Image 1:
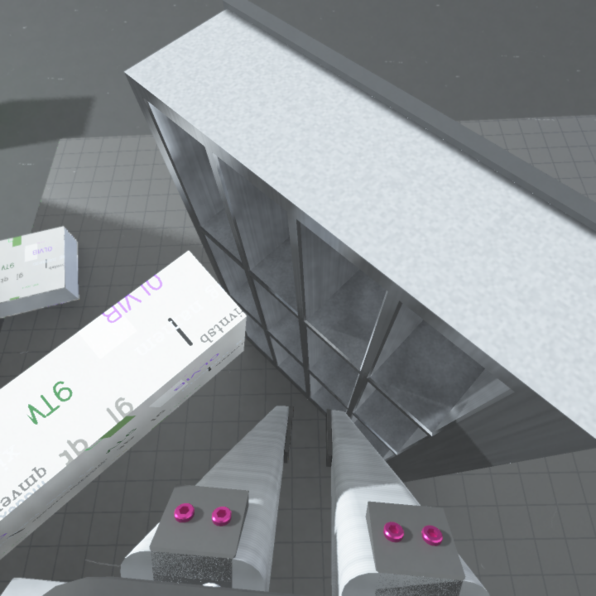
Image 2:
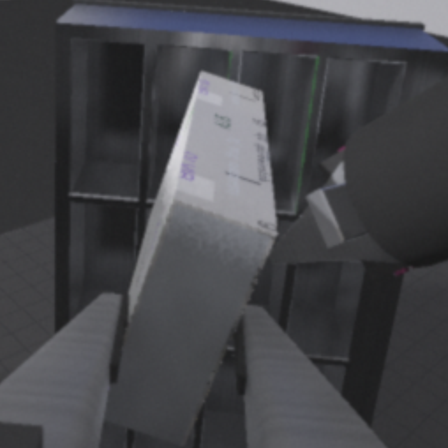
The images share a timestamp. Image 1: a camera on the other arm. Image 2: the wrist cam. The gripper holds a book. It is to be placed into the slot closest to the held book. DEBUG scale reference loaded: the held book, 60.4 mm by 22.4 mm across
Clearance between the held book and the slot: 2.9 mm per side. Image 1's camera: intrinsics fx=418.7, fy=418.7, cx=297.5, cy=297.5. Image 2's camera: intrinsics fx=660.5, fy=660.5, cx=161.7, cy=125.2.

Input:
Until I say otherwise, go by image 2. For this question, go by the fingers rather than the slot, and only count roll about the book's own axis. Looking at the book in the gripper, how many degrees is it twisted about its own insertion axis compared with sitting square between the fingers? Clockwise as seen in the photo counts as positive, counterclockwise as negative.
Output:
14°
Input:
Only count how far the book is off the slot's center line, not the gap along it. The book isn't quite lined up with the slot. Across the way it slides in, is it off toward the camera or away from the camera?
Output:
away
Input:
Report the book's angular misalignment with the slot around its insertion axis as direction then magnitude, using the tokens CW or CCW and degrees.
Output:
CW 14
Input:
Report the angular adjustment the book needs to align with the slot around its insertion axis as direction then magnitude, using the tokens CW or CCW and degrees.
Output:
CCW 14
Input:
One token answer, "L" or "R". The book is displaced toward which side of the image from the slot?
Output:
R
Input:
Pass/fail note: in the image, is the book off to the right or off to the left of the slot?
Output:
Off to the right
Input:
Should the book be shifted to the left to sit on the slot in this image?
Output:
Yes
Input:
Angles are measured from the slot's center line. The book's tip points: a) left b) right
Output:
b
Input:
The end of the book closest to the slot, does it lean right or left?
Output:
It leans right.
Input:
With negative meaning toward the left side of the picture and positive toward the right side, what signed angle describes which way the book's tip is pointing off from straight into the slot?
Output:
+2°
